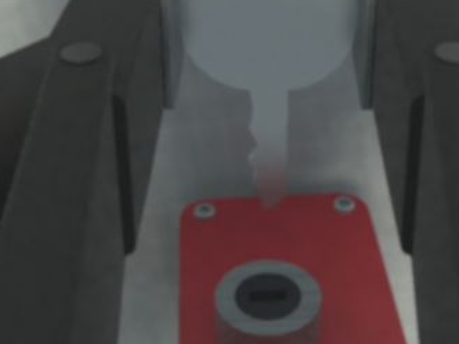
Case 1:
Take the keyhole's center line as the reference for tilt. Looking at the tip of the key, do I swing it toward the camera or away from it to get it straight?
Toward
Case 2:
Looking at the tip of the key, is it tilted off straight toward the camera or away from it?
Away
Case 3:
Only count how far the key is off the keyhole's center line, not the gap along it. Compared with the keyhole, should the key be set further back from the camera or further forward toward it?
Further forward
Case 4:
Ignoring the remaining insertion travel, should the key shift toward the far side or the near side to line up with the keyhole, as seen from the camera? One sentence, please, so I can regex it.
It should shift toward the near side.
